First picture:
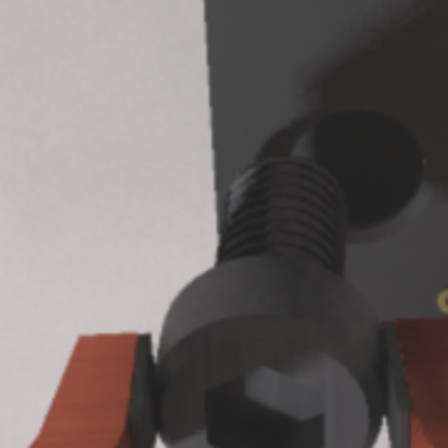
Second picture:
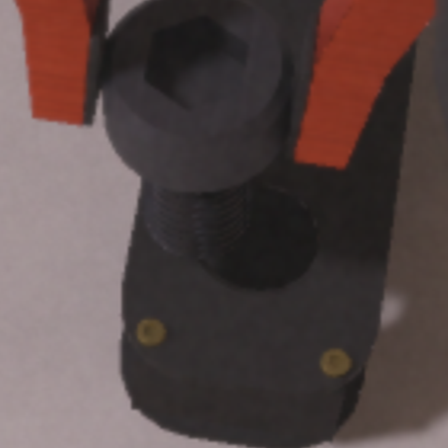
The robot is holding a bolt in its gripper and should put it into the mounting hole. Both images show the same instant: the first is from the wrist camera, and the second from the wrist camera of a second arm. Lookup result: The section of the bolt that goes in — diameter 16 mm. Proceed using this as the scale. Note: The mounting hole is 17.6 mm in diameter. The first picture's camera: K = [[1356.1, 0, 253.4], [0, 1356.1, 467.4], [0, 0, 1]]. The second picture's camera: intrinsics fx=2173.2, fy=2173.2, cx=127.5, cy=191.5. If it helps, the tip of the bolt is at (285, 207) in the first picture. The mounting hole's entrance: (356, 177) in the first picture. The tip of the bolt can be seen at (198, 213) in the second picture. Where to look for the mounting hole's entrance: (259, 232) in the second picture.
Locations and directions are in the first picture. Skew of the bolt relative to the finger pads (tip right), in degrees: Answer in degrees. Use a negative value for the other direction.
5
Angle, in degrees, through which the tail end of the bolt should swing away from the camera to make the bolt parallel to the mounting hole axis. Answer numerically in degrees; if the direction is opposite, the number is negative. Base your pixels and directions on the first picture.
0
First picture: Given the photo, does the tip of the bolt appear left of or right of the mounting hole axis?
Left
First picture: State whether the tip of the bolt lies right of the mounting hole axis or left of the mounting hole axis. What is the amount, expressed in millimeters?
Left, 9.2 mm
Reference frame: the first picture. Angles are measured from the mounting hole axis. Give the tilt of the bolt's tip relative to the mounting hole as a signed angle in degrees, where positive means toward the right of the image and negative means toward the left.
+3°
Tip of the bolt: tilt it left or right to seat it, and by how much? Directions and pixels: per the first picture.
Left by 3°
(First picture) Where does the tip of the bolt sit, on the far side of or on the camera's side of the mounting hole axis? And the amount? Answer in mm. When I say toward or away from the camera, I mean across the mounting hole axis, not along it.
Far side, 0.9 mm
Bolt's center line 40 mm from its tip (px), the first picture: (266, 409)
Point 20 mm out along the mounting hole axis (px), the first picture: (362, 264)
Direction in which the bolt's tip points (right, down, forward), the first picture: [0.07, -0.67, 0.74]
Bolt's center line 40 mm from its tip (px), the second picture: (196, 69)
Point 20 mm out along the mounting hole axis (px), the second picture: (269, 167)
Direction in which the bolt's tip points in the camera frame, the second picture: [0.03, 0.47, 0.88]
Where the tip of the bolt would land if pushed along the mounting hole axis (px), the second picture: (196, 229)
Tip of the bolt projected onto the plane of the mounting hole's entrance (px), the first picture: (285, 186)
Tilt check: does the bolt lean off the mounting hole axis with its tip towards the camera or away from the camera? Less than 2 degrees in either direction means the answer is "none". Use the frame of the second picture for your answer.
none
